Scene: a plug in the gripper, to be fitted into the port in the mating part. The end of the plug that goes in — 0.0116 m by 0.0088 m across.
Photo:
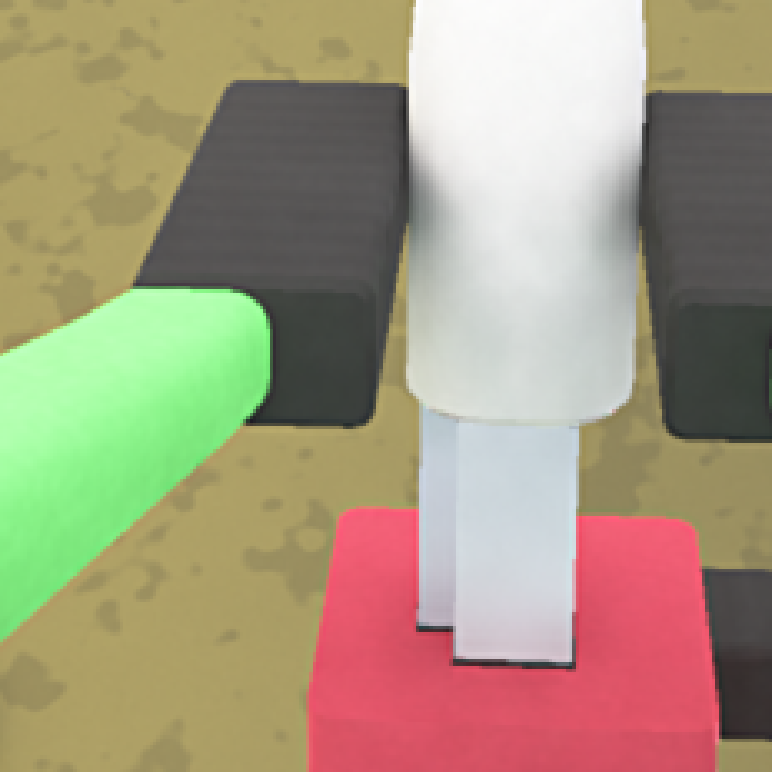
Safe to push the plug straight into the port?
Yes. It's lined up and straight, so slide it straight in.
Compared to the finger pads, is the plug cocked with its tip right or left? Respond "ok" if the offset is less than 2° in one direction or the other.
ok
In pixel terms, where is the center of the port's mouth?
(514, 610)
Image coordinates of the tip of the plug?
(514, 608)
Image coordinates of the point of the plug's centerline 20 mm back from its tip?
(521, 293)
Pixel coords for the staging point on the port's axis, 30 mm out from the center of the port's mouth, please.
(527, 127)
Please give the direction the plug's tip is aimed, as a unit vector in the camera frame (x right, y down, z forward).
[-0.01, 0.96, 0.26]
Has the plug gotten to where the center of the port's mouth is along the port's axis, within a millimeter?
Yes
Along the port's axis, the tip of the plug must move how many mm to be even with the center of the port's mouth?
0.2 mm
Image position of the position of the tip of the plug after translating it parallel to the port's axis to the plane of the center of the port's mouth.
(513, 610)
